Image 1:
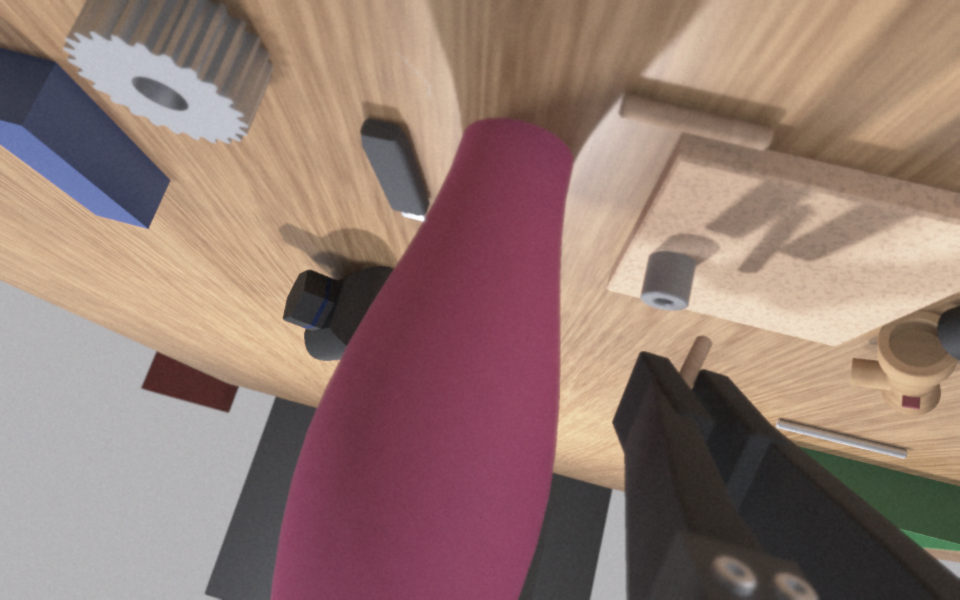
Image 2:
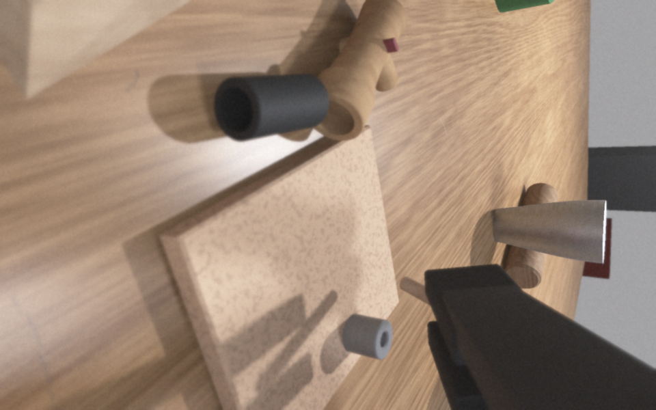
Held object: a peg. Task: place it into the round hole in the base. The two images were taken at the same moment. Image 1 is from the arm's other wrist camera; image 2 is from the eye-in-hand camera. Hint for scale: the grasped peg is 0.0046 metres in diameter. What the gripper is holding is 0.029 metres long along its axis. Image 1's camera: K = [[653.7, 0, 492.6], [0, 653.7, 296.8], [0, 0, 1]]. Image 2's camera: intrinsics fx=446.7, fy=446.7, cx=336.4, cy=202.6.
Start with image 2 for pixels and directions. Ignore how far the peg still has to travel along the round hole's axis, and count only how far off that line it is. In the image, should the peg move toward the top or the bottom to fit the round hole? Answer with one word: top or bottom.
bottom
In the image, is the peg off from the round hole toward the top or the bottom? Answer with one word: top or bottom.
top
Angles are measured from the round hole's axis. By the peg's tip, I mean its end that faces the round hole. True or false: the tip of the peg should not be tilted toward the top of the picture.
True
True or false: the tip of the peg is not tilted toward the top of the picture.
False
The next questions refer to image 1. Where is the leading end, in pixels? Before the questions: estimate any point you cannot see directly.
(705, 339)
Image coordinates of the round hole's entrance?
(663, 302)
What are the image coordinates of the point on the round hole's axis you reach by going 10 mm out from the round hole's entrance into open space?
(656, 338)
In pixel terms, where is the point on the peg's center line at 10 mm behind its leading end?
(691, 367)
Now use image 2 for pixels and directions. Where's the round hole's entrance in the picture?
(384, 339)
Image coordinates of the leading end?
(402, 281)
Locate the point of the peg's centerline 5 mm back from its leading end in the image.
(415, 288)
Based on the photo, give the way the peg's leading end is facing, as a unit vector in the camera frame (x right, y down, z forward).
[-0.76, -0.37, 0.54]
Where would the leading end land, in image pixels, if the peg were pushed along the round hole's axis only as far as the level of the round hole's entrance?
(392, 280)
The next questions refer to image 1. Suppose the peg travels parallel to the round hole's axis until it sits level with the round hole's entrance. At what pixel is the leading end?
(707, 327)
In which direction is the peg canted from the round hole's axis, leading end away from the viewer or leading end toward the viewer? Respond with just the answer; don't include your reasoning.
Away
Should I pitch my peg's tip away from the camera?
No.
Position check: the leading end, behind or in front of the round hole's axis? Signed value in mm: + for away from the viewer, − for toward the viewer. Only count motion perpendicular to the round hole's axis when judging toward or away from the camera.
+14.6
